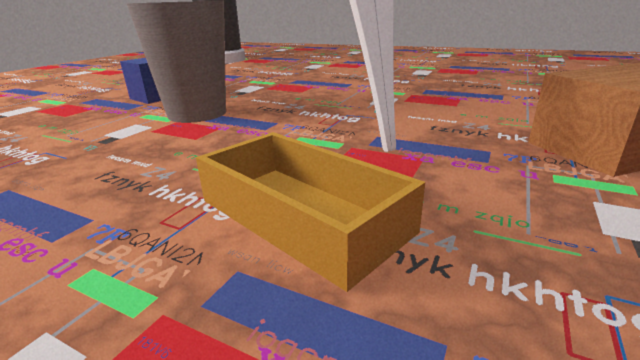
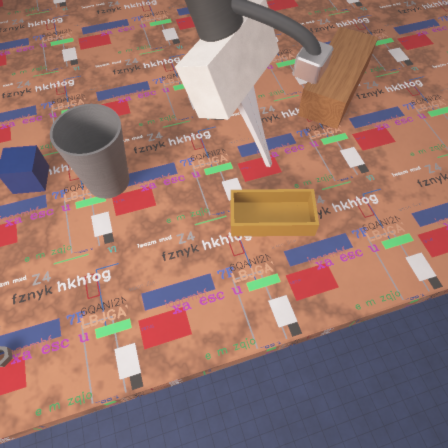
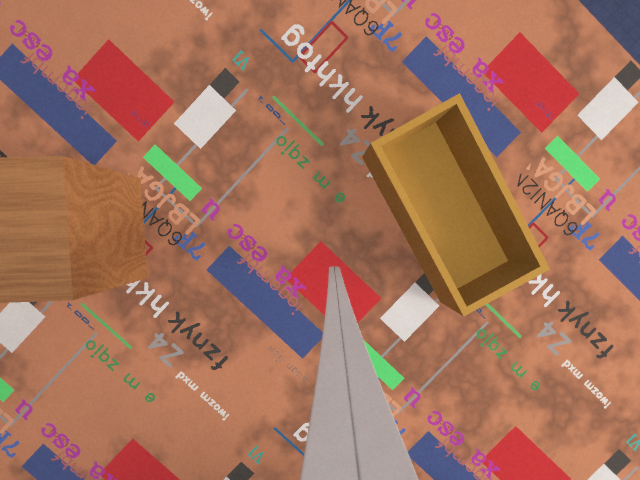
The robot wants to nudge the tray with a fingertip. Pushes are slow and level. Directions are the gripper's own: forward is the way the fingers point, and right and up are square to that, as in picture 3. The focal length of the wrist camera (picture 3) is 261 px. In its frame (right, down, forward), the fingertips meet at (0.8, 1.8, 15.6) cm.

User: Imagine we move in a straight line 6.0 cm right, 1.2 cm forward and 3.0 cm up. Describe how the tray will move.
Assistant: It slides along with almost no turn.
